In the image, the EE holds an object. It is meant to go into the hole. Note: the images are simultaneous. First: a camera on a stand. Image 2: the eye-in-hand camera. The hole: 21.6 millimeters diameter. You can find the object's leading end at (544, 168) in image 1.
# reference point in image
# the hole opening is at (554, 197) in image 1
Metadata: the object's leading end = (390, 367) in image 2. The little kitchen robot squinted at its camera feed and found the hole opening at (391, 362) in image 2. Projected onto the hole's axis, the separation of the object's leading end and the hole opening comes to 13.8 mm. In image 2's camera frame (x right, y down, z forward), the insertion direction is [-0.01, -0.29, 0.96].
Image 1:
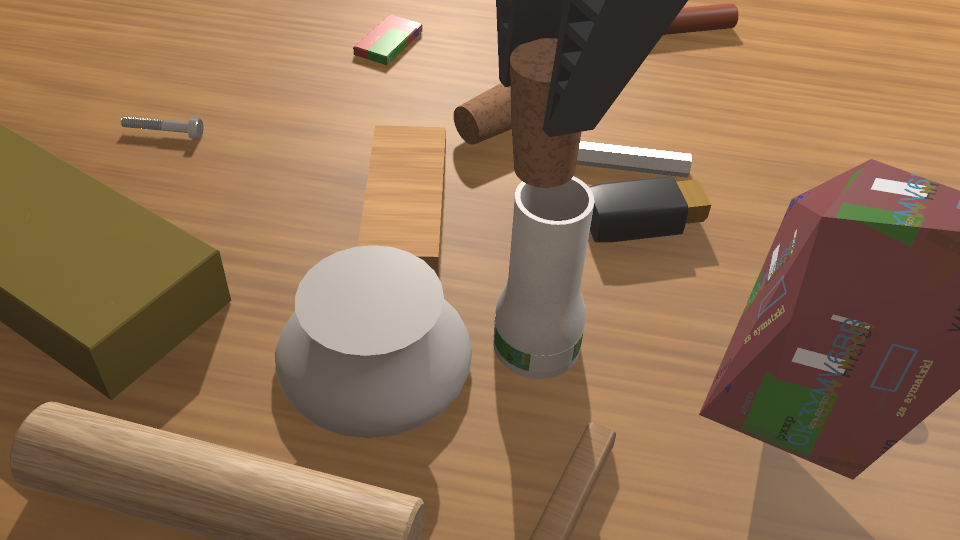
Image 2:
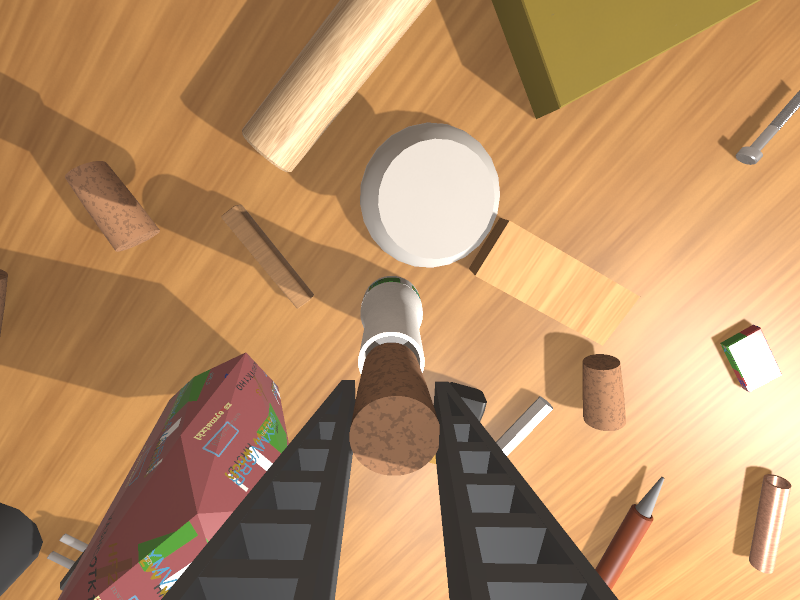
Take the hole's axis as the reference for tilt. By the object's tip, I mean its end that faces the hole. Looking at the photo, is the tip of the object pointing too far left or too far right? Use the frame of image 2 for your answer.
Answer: It's pointing too far left.

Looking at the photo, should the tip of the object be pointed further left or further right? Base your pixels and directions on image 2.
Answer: It should be pointed further right.

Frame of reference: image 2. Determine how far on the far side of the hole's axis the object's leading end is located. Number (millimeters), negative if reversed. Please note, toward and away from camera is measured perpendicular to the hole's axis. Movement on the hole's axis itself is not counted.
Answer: -5.0

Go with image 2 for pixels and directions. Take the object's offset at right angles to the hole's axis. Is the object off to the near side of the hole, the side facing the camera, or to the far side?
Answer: near

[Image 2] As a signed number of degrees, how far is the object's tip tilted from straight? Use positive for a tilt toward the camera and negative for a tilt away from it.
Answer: -1.8°

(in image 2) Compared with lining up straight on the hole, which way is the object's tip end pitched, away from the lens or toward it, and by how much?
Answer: Away from the lens, 1.8°
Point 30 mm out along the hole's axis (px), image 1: (564, 119)
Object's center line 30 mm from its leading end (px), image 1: (549, 83)
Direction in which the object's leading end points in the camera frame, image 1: [0.01, 0.70, 0.71]
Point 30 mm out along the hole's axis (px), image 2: (391, 408)
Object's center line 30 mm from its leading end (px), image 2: (394, 419)
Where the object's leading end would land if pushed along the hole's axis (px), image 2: (391, 350)
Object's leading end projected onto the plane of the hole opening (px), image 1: (541, 202)

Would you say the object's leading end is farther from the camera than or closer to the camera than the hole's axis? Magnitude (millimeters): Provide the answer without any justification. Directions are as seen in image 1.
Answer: Closer, 3.0 mm

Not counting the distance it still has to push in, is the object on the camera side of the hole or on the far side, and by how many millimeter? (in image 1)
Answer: On the camera side, 3.0 mm.
